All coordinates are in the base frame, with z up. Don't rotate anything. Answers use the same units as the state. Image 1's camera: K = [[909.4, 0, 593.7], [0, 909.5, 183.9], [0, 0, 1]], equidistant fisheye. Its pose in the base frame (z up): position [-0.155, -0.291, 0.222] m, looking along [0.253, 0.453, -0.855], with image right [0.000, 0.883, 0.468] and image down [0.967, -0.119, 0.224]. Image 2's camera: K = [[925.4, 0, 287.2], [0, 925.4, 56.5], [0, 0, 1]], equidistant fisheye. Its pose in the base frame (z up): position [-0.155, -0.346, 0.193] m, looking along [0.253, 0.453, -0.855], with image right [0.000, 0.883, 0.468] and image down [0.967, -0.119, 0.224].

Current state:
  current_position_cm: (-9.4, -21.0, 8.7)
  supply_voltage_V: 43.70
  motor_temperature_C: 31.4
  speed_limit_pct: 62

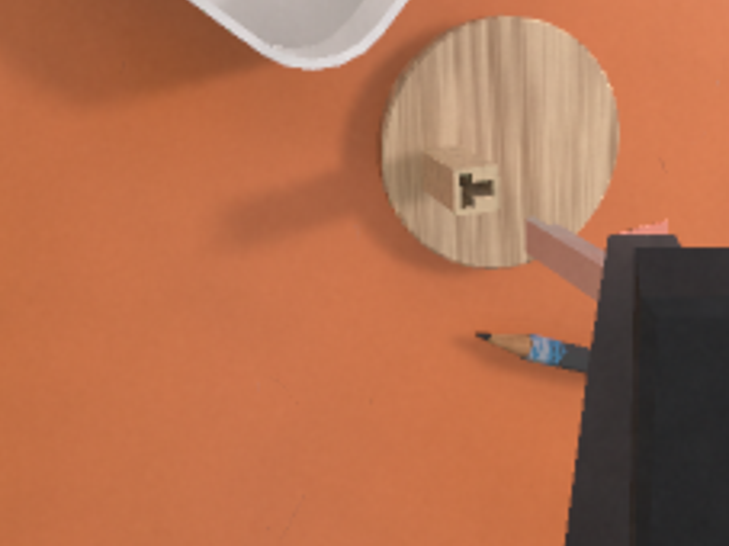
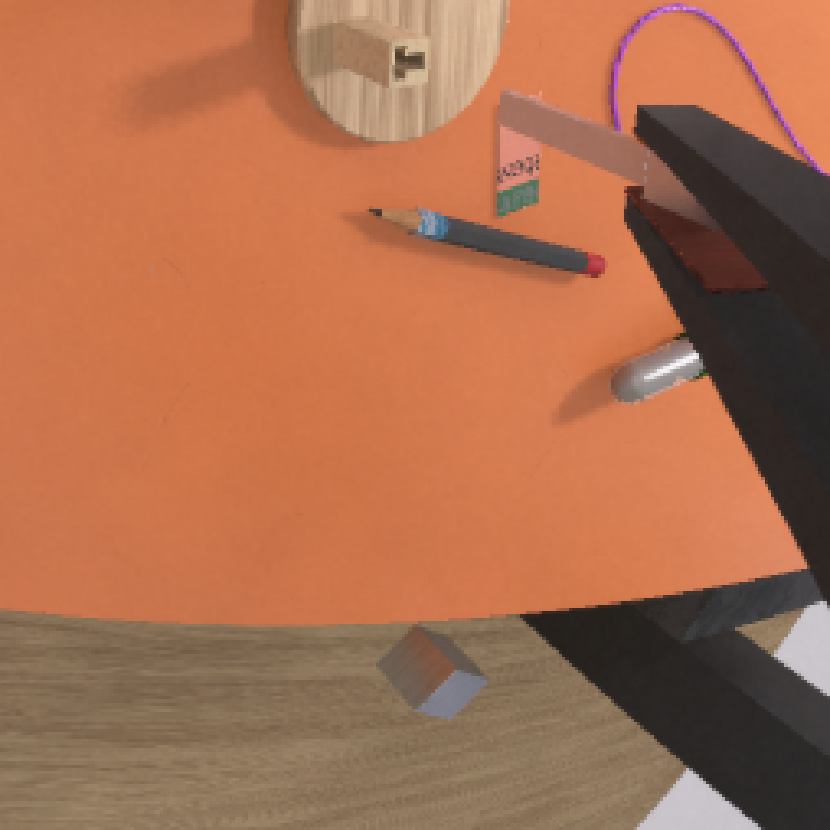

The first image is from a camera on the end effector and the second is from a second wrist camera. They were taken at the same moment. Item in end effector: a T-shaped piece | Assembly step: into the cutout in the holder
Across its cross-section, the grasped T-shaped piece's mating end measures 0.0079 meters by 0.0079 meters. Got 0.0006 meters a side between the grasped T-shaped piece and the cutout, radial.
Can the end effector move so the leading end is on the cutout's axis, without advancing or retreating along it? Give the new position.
(-9.4, -21.0, 8.7)
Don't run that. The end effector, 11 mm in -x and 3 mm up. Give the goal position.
(-10.5, -21.0, 9.0)
